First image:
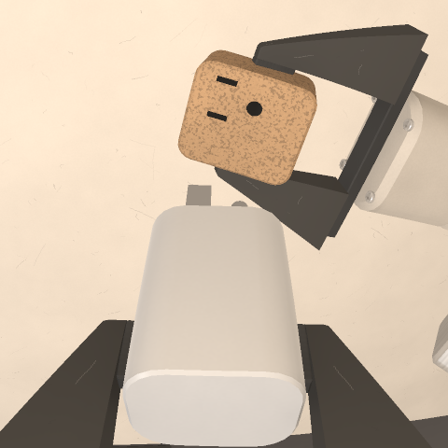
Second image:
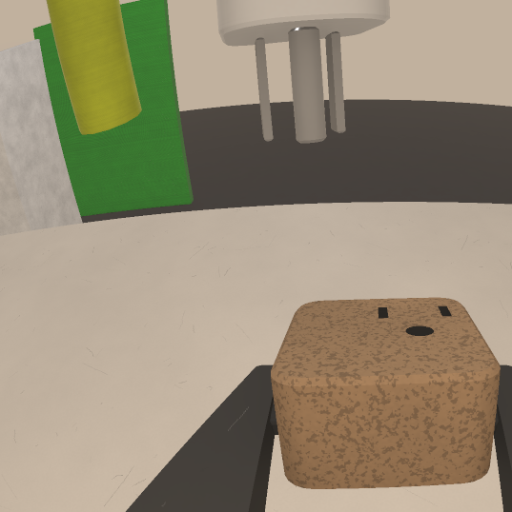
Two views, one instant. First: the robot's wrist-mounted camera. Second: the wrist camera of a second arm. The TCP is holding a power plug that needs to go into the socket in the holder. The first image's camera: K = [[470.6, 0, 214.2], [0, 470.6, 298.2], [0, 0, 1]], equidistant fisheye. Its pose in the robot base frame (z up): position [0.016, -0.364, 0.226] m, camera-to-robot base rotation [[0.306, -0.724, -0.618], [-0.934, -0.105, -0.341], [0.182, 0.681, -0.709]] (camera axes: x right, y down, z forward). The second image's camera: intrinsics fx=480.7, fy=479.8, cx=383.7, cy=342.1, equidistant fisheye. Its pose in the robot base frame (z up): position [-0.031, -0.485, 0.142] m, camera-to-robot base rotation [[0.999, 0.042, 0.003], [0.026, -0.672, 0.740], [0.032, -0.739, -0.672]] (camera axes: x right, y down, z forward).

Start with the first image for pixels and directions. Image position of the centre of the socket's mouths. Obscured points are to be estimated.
(237, 103)
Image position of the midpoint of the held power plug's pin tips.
(218, 206)
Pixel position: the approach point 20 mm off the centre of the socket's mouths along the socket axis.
(228, 123)
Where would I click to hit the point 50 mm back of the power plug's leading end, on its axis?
(215, 345)
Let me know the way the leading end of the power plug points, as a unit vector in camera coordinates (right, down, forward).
[0.02, -0.70, 0.71]
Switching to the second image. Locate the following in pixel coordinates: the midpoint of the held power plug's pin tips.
(307, 137)
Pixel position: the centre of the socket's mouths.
(416, 320)
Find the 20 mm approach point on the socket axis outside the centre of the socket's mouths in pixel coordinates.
(416, 217)
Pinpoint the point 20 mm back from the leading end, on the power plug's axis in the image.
(298, 23)
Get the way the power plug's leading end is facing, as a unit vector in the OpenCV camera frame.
[0.04, 0.85, 0.52]
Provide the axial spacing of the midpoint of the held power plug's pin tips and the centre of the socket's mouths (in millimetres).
35.1 mm
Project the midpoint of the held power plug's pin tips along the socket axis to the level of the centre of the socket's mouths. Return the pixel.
(317, 331)
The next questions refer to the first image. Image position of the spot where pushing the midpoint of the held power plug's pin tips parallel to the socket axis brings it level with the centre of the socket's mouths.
(234, 157)
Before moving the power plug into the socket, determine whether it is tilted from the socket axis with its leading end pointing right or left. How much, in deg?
Left, 9°
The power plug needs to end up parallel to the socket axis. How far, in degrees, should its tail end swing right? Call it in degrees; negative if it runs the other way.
-9
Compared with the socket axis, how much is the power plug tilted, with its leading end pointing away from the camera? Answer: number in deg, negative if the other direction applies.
-1
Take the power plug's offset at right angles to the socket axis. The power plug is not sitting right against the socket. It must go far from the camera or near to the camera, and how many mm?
Near to the camera, by 18.7 mm.
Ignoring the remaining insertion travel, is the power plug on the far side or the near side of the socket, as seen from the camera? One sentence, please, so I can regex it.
It is on the far side.
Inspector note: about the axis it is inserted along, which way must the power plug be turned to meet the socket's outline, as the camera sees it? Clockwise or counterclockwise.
clockwise
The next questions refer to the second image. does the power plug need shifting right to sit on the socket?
yes
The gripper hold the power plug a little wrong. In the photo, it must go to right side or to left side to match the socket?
Right side
